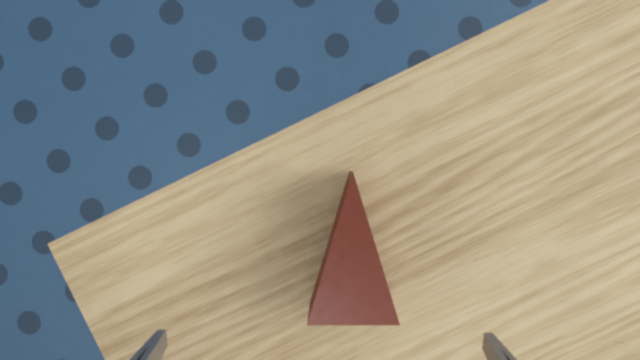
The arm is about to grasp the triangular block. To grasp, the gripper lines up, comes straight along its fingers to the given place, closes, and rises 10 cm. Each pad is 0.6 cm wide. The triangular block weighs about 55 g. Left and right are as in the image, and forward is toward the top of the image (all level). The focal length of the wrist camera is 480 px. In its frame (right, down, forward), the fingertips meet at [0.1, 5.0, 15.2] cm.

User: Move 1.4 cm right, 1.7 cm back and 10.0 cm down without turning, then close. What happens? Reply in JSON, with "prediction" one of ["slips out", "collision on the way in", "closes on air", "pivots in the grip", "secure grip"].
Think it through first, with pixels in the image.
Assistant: Open fingertips: [256, 300] and [446, 302]
Their height above the table: 1.3 cm
Way in: clear.
The fingers overlap it by 2.5 cm from their tips.
Width at the pads: 4.3 cm
Once gripped, the pads press on it head-on.
Weight: about 55 g
Center of mass: [351, 266]
The pads can hold that.
Answer: {"prediction": "secure grip"}

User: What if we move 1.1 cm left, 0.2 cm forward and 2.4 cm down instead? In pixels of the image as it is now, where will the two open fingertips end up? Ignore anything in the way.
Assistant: [158, 308] and [431, 310]

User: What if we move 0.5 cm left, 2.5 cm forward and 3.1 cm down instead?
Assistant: [180, 243] and [444, 246]
